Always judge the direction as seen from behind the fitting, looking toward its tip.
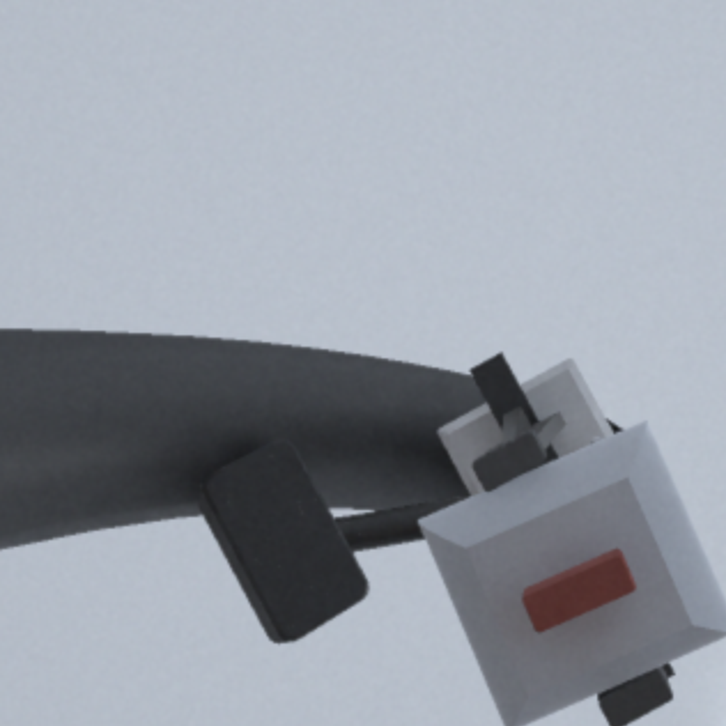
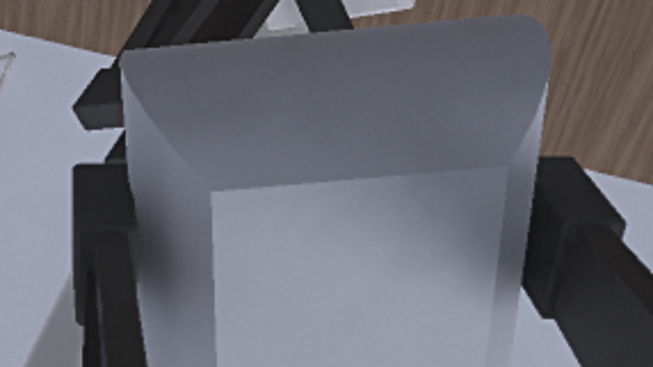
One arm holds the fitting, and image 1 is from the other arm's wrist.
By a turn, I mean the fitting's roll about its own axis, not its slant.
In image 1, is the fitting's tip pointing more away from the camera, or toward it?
Toward
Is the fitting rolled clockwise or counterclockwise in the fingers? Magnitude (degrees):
5° counterclockwise
